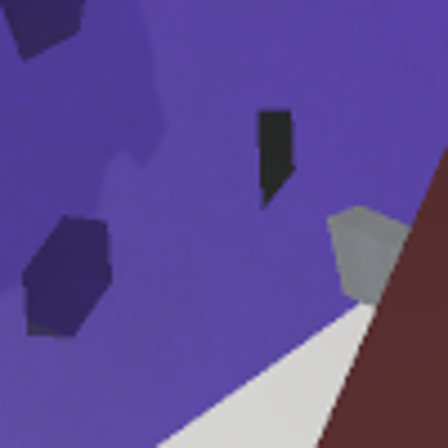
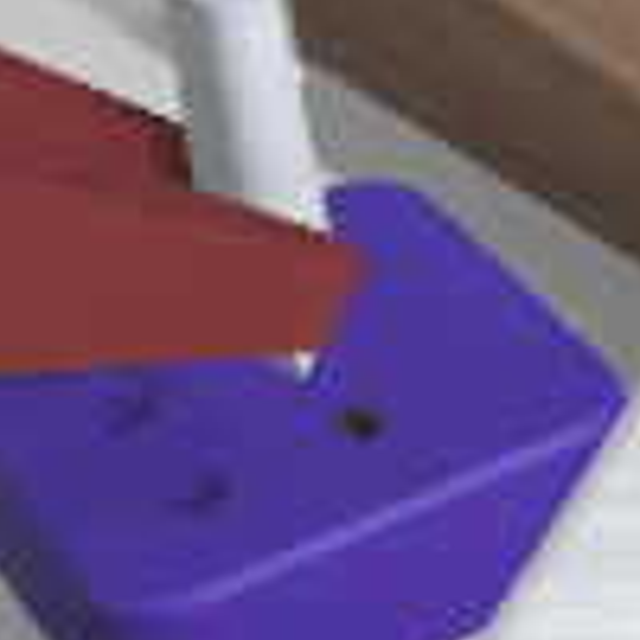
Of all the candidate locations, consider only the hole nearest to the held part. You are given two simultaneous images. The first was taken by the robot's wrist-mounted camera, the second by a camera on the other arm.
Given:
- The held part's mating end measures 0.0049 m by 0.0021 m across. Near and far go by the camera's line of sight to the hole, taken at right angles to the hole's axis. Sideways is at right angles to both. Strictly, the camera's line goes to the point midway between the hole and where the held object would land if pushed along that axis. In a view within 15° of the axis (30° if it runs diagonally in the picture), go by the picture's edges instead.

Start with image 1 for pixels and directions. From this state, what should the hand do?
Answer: Swing the held part's tail end 3° up in the image, pivoting on its leading end. Turn it 14° clockwise, as seen from its tail end. Shift the held part 3 mm up in the image and 4 mm away from the camera. Then guide it straight in.
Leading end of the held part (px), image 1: [348, 242]
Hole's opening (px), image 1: [276, 150]
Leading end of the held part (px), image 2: [291, 362]
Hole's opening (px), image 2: [362, 423]
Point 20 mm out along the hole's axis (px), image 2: [328, 229]
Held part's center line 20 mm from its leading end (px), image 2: [254, 167]
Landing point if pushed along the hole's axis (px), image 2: [307, 447]
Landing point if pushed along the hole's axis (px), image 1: [211, 193]
